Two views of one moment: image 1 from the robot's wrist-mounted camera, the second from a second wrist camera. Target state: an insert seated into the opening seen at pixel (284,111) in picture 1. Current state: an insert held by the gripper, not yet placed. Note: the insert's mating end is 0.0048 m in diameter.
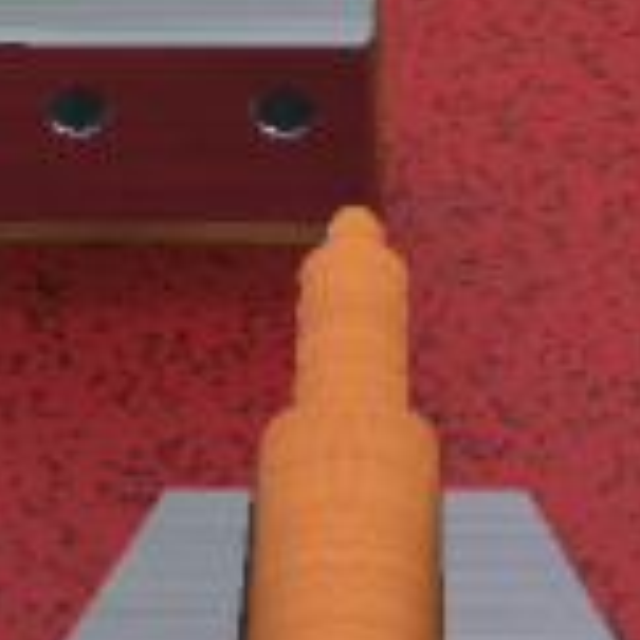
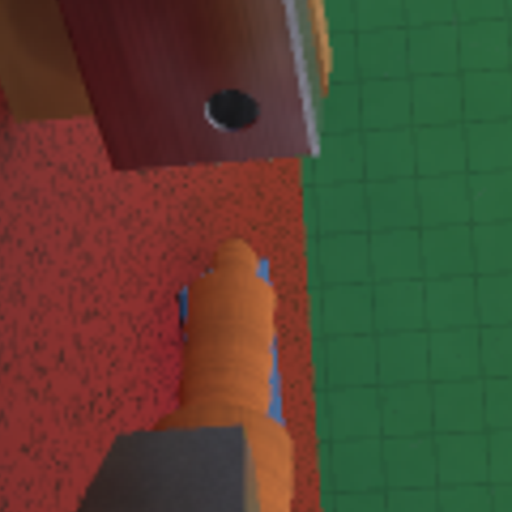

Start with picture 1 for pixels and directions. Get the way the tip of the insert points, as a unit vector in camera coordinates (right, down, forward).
[-0.01, -0.71, 0.70]
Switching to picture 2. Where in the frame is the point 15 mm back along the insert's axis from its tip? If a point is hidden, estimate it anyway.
[226, 360]
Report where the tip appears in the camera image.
[235, 248]
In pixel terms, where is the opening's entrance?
[232, 111]
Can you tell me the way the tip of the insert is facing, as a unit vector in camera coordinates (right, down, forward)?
[0.01, -0.75, 0.66]
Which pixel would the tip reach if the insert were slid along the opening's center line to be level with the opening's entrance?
[242, 156]
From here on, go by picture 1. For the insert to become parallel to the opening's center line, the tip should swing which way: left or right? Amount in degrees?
0 deg
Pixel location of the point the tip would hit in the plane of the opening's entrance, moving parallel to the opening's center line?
[358, 111]
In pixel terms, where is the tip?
[355, 217]
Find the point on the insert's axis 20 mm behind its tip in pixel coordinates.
[350, 398]
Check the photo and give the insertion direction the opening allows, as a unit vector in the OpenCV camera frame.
[-0.01, -0.71, 0.70]
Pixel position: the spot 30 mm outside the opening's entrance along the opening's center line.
[265, 360]
